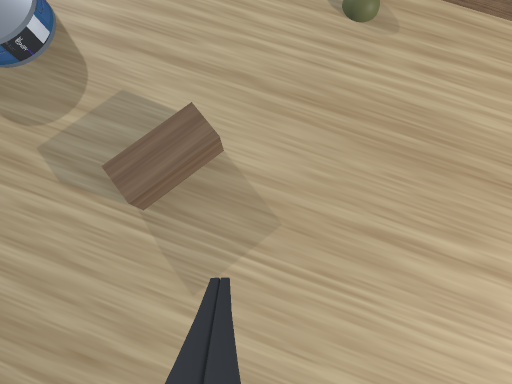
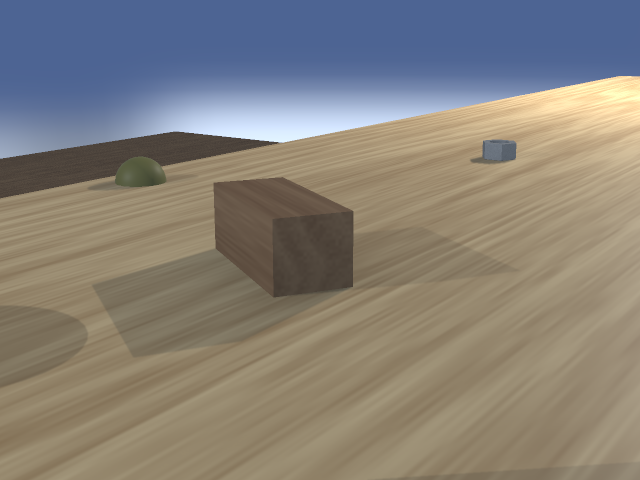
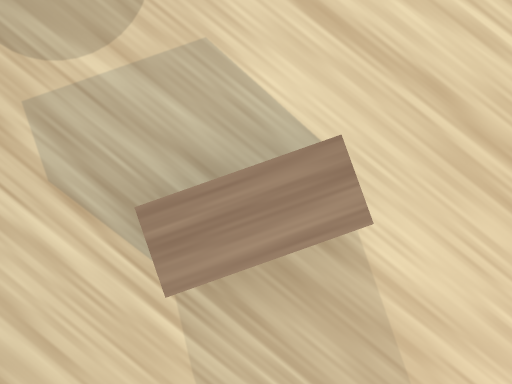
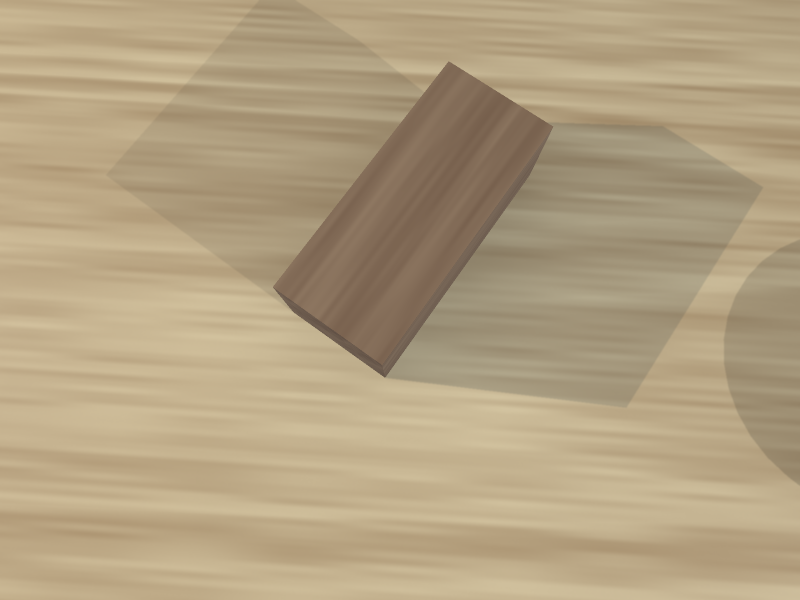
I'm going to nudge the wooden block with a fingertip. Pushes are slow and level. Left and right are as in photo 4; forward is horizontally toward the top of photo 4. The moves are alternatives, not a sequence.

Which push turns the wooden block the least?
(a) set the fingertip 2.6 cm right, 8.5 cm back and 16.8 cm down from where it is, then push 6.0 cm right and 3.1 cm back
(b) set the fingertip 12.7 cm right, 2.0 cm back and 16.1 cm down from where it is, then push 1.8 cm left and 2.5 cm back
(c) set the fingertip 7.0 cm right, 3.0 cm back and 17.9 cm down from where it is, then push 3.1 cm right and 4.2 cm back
(b)

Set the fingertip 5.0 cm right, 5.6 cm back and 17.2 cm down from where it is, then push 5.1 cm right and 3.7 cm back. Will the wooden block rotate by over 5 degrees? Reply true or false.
true

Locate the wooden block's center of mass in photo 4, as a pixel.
(415, 224)

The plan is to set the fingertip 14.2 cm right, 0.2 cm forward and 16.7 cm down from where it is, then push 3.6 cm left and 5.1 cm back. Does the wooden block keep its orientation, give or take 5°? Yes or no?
Yes

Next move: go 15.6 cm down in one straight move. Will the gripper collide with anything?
No

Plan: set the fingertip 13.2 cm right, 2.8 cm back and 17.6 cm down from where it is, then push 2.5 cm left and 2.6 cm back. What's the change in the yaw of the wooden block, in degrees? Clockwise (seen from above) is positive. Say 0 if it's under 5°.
0

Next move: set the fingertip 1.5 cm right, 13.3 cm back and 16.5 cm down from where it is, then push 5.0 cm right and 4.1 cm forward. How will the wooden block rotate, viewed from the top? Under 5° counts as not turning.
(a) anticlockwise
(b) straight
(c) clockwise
b

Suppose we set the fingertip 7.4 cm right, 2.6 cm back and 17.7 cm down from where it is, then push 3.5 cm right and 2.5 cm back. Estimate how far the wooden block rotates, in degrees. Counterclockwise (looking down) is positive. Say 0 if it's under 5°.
-27

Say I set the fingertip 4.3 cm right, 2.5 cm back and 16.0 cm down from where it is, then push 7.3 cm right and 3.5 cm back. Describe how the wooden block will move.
It slides, and turns clockwise by about 40° (seen from above).

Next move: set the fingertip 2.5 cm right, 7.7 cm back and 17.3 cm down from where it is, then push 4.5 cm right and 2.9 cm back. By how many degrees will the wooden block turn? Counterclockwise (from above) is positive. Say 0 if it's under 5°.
24

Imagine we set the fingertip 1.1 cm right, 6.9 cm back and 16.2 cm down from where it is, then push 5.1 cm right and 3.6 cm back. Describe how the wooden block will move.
It slides, and turns counterclockwise by about 20° (seen from above).

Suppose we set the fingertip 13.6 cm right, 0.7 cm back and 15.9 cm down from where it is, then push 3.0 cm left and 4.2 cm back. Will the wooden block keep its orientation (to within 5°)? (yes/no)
yes
